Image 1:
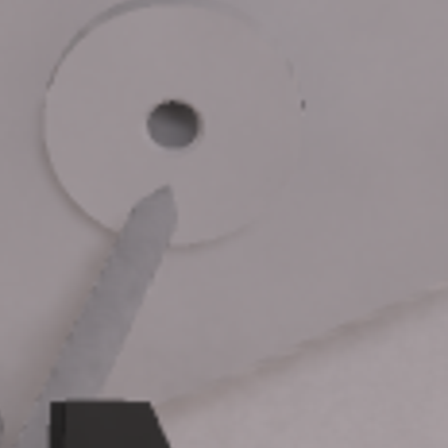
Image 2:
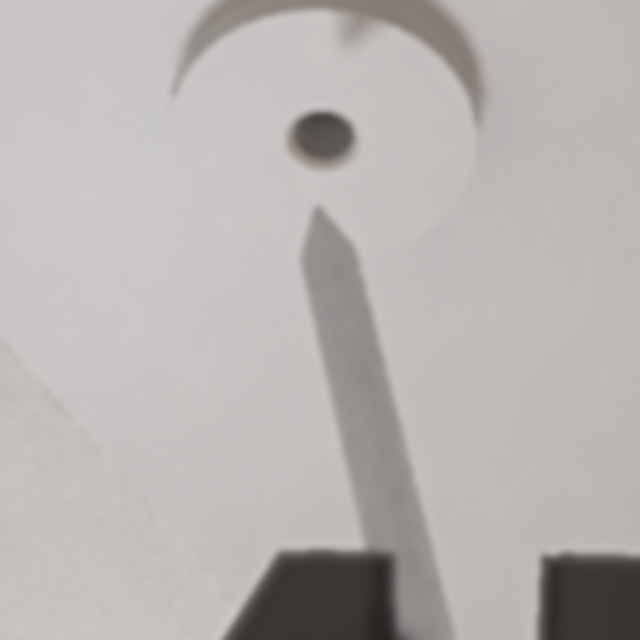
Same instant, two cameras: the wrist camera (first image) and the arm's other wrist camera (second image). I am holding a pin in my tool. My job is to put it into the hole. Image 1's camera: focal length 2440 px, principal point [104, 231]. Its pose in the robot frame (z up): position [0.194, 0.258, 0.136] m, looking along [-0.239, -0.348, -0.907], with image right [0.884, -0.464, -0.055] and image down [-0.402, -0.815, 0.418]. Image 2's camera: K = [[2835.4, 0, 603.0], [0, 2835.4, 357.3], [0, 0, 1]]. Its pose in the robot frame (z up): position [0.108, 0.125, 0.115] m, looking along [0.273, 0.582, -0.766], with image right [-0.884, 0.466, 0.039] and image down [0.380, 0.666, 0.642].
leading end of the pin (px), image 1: [169, 187]
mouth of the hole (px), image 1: [173, 127]
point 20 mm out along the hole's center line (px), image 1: [163, 252]
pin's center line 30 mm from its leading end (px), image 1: [57, 422]
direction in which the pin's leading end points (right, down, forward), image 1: [0.23, -0.44, 0.87]
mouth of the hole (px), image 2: [323, 139]
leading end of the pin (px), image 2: [317, 209]
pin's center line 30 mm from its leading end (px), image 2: [402, 564]
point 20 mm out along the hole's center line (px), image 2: [309, 363]
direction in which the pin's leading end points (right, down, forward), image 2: [-0.21, -0.60, 0.77]
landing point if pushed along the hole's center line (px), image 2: [322, 126]
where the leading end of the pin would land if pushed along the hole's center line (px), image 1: [172, 140]
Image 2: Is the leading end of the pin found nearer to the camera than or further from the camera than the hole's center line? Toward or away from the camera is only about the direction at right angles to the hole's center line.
nearer
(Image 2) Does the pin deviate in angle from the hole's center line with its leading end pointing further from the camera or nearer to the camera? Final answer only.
further
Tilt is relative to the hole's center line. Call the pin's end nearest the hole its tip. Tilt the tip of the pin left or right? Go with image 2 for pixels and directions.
Right
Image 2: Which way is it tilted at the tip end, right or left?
left
